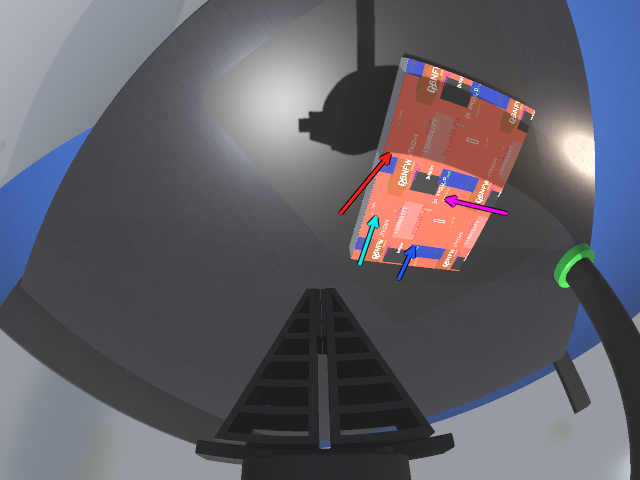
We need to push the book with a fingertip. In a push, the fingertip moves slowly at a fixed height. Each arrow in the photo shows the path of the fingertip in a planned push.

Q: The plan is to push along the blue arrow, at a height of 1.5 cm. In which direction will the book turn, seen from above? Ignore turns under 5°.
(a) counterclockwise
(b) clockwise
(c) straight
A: c
